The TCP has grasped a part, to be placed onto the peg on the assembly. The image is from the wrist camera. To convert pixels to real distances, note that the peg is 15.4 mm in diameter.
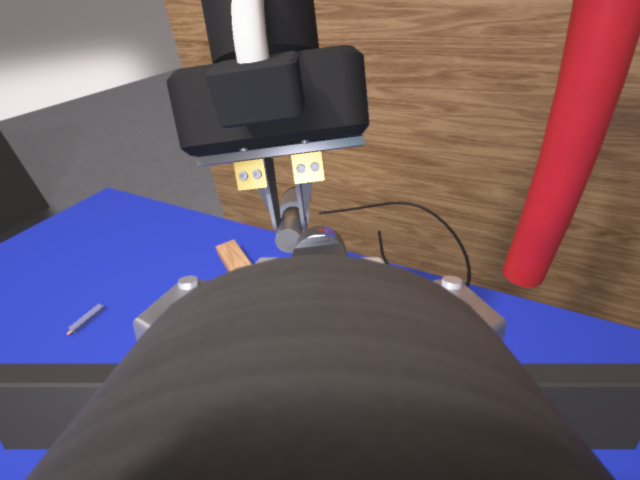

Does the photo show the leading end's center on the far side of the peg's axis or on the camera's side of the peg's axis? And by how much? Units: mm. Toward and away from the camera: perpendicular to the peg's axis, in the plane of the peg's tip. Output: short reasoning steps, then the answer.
Leading end at (319,250), peg at (288,241)
Gap along the axis ≈ 29.6 mm
Pushed straight on, it lands at (320,227)
Its miss has a component of 17.4 px towards the camera
Scale that way ≈ 1.57 px/mm
Offset = 17.4 / 1.57 = 11.1 mm
So: 11.1 mm to the camera's side

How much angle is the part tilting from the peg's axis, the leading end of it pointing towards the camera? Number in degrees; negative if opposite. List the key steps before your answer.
Leading end at (319,250)
10 mm back along its center line: (319,255)
If it were straight, that would be at (319,260)
The difference has a component of 4.3 px towards the camera
At about 1.9 px/mm, that's 4.3 / 1.9 = 2.3 mm
Its rear end leans asin(2.3 / 10) = 13° that way, so its leading end points away from the camera
So: -13
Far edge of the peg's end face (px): (287,252)
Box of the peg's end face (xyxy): [275, 229, 301, 252]
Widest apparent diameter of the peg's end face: 26 px
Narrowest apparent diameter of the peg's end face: 23 px
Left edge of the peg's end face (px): (275,239)
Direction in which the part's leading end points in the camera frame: [0.00, -0.20, 0.98]
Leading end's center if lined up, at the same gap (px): (283,266)
